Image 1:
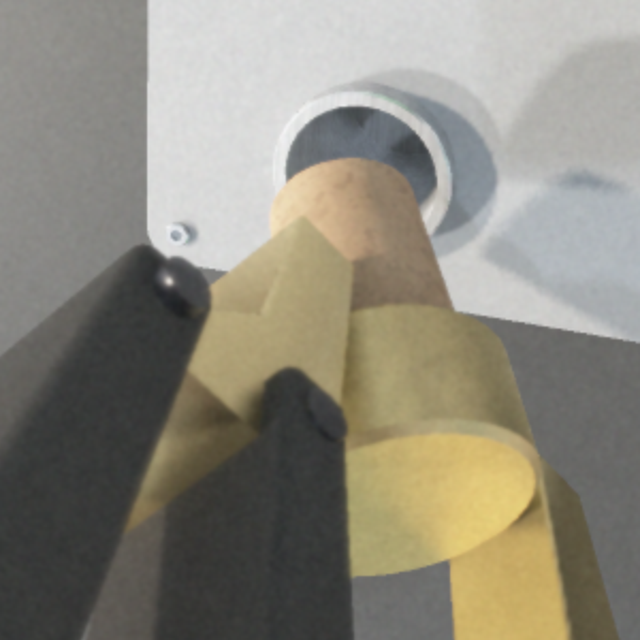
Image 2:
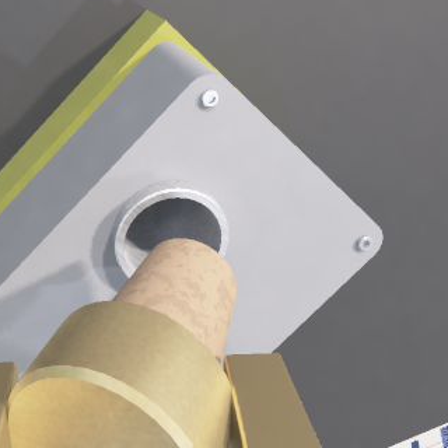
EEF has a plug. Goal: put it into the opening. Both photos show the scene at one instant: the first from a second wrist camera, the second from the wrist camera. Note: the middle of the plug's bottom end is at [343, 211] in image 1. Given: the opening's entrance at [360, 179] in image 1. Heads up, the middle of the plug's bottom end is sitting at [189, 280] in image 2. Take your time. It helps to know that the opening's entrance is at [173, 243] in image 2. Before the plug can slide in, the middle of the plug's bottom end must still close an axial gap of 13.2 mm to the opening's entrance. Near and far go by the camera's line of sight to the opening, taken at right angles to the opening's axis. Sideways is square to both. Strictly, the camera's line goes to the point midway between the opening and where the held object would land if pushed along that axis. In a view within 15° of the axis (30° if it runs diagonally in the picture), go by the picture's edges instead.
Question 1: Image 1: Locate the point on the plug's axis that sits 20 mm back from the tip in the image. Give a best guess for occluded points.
[366, 331]
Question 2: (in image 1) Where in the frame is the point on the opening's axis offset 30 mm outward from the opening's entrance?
[305, 272]
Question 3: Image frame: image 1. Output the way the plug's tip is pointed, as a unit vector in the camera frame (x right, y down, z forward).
[-0.18, -0.66, 0.72]
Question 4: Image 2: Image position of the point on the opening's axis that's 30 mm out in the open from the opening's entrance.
[212, 333]
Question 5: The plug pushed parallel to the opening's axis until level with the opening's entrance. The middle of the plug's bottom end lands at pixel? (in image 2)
[174, 246]
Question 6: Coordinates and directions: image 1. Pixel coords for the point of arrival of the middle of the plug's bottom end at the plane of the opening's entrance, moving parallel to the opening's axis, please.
[363, 175]
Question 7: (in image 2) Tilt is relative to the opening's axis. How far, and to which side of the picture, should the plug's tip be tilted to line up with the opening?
29° to the left
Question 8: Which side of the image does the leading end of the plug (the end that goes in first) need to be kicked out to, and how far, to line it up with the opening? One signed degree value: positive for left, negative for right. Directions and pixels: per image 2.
29°
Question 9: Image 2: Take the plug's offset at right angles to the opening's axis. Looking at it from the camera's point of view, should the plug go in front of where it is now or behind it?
front
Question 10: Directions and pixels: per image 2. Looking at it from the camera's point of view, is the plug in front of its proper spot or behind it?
behind
